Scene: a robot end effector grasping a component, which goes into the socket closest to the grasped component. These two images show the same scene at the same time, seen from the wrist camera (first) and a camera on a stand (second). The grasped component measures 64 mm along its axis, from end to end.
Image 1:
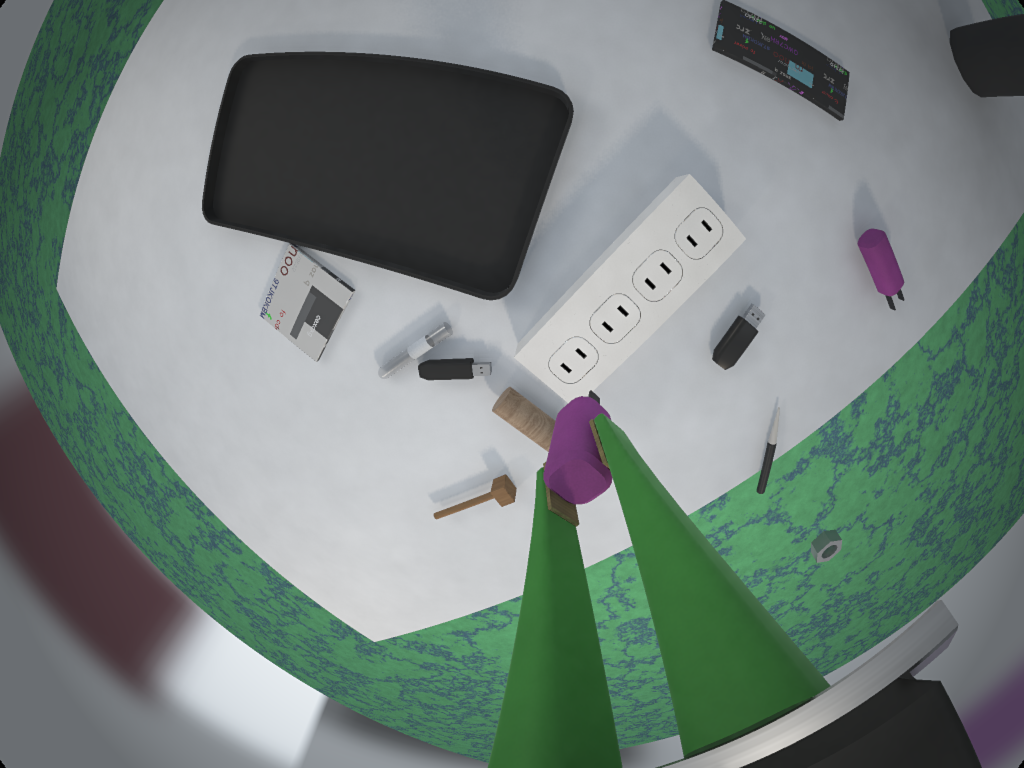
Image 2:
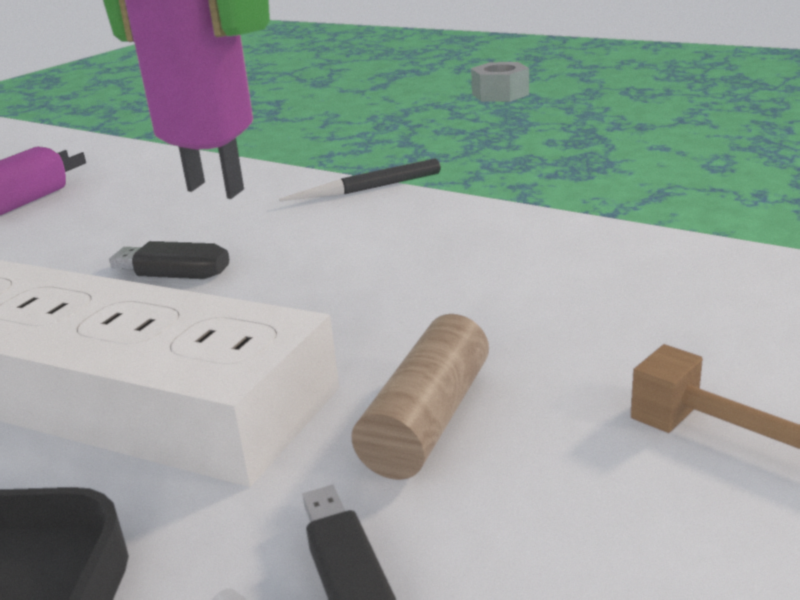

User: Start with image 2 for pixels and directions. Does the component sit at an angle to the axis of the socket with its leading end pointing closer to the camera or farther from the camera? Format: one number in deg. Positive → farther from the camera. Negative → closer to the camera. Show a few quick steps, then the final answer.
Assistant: Leading end at (216,191)
30 mm back along its center line: (196,83)
If it were straight, that would be at (195,79)
The difference has a component of 2.8 px closer to the camera
At about 0.9 px/mm, that's 2.8 / 0.9 = 3.1 mm
Its back end leans asin(3.1 / 30) = 6° that way, so its leading end points farther from the camera
Final answer: +6
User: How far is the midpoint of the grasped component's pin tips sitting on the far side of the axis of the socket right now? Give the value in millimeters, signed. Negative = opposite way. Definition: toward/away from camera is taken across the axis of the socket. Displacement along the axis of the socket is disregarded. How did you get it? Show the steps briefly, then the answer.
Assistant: Image 2: leading end at (216,191), socket at (223,339)
Image 1: leading end at (585,402), socket at (573,360)
Let g be the gap along the axis, d the offset away from image 2's camera, and s the offset to the right in image 2
s ≈ 5.5 mm
In image 2 it looks 39.4 mm out along the axis: 0.88 g + 0.48 d - 0.01 s = 39.4
In image 1 it looks 3.6 mm across the axis (right is positive): 0.98 d - 0.17 s = 3.6
Solving: g = 42.3 mm, d = 4.6 mm
Final answer: +4.6
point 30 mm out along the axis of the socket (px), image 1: (575,381)
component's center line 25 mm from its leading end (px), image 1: (582,428)
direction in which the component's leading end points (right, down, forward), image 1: [0.21, -0.41, 0.89]
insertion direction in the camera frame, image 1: [0.10, -0.42, 0.90]
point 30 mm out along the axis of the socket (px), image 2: (204,243)
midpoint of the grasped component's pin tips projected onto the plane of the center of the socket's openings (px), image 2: (241,328)
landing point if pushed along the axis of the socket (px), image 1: (580,369)
